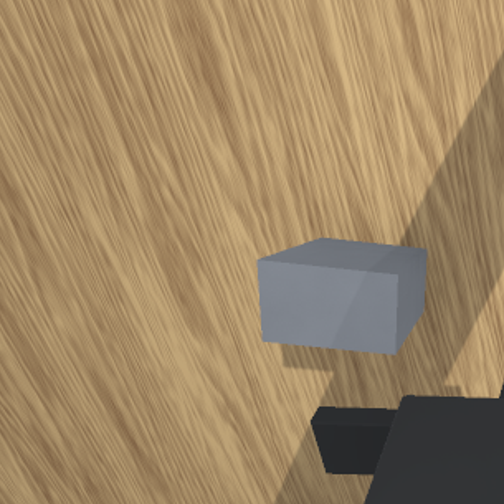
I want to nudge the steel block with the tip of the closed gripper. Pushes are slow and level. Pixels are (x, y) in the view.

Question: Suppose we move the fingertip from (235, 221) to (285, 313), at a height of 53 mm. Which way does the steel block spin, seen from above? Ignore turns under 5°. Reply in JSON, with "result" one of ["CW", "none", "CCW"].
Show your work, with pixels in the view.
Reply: In the view, it goes mostly down.
The center of mass is at (354, 289). Projected to the push's height, it's at (341, 299).
The push's line passes left of the center of mass.
Pushing down, left of the center of mass, turns it counterclockwise.
Answer: {"result": "CCW"}
